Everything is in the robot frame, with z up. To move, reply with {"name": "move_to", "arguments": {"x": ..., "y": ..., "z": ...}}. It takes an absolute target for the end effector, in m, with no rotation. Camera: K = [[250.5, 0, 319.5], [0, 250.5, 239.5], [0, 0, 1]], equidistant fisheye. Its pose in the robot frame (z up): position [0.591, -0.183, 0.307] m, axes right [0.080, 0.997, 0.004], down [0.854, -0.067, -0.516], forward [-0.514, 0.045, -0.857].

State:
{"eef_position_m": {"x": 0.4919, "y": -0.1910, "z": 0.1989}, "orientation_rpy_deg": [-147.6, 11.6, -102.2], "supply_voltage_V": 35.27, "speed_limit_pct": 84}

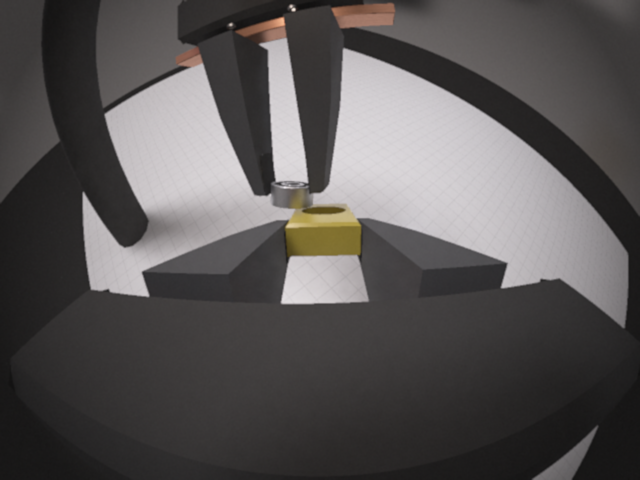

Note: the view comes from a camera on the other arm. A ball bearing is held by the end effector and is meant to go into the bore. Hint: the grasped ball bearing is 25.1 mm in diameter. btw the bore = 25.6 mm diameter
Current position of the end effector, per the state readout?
{"x": 0.4919, "y": -0.1910, "z": 0.1989}
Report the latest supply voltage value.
35.27 V
